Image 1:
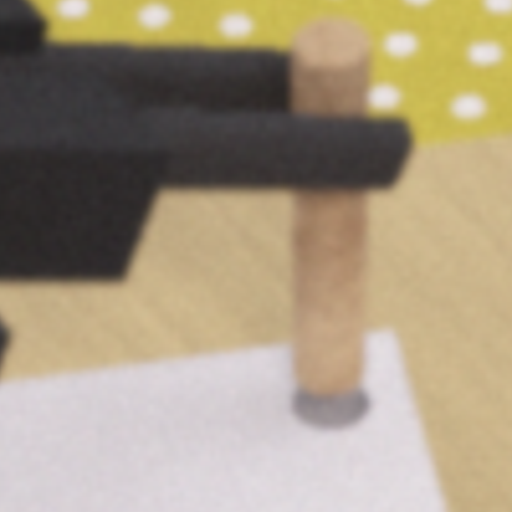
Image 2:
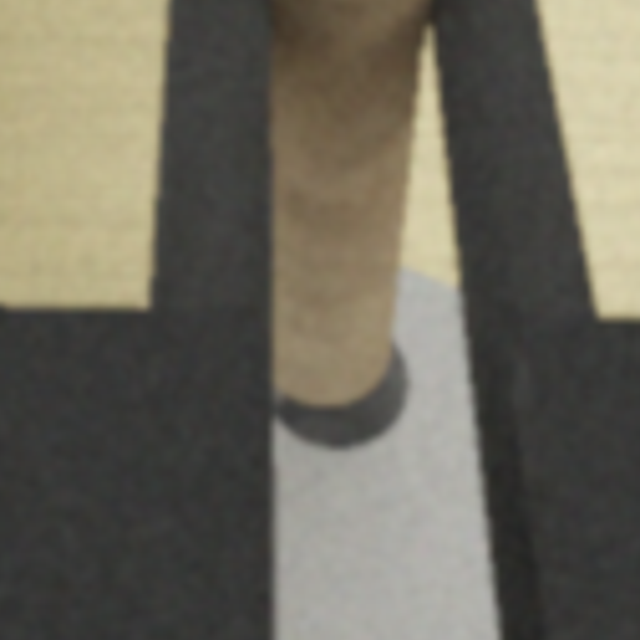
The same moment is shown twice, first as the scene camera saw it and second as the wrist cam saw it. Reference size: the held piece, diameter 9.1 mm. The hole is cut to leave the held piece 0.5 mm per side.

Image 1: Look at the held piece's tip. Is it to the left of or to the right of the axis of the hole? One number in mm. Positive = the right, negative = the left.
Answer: -0.2
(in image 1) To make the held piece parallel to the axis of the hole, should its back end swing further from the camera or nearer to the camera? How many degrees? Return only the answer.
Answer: 0°
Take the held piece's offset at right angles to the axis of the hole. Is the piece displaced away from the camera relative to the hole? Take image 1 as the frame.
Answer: Yes
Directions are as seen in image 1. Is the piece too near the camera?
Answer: No
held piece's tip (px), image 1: (329, 373)
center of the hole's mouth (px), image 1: (330, 403)
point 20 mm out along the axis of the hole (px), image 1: (331, 280)
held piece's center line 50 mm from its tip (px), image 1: (330, 44)
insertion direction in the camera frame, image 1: [0.07, 0.61, 0.79]
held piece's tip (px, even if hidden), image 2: (323, 345)
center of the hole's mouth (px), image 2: (336, 380)
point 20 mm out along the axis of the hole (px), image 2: (349, 224)
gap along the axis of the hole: 4.0 mm
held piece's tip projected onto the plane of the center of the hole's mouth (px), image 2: (321, 374)
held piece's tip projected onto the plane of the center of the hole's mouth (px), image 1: (328, 397)
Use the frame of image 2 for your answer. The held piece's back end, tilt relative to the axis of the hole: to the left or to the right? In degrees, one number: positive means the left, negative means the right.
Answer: 0
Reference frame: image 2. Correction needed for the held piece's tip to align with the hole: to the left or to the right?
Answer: right
